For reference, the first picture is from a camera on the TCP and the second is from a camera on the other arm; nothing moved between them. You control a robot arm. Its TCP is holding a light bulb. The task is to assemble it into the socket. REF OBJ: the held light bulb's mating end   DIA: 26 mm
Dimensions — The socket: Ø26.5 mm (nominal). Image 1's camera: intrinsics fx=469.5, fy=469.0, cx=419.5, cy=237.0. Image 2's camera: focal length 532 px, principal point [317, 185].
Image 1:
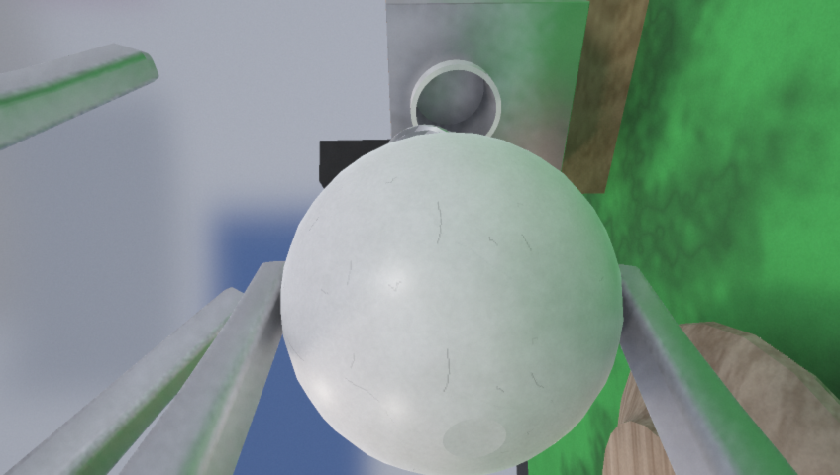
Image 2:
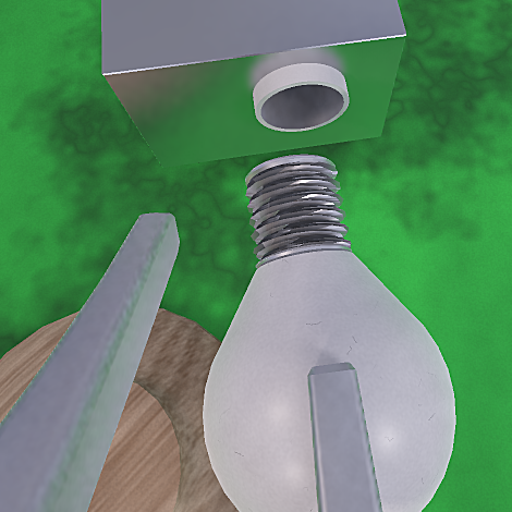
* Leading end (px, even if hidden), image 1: [424, 165]
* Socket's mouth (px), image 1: [456, 111]
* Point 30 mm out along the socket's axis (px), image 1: [467, 145]
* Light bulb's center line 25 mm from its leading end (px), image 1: [431, 206]
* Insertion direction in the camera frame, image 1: [-0.04, -0.54, 0.84]
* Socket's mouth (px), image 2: [302, 108]
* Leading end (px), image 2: [290, 173]
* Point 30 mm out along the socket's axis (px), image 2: [317, 196]
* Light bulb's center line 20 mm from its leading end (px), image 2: [301, 242]
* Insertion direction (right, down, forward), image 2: [-0.16, -0.91, 0.37]
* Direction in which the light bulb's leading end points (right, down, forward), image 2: [-0.17, -0.92, 0.35]
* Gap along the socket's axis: 26.6 mm
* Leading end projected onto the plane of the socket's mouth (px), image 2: [277, 91]
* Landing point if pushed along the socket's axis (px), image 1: [420, 133]
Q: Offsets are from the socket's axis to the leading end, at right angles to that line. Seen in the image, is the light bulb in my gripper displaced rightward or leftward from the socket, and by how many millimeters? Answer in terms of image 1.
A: Leftward, 13.2 mm
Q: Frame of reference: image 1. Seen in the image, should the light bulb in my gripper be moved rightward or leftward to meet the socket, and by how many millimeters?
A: Rightward, 13.2 mm
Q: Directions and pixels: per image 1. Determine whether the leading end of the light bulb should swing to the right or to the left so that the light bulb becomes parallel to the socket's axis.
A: Right
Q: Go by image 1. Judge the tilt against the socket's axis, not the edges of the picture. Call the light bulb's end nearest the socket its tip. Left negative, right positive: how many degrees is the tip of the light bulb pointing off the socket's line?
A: -2°
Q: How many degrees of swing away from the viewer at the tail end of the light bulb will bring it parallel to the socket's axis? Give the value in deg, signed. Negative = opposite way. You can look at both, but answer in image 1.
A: 0
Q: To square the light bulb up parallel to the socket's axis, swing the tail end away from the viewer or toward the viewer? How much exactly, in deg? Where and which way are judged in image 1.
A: 0°
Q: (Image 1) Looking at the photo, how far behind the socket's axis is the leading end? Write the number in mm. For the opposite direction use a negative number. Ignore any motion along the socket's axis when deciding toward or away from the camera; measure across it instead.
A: 4.3
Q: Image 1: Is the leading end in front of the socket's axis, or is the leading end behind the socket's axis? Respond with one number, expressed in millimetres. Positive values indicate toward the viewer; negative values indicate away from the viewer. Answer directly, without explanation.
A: -4.3
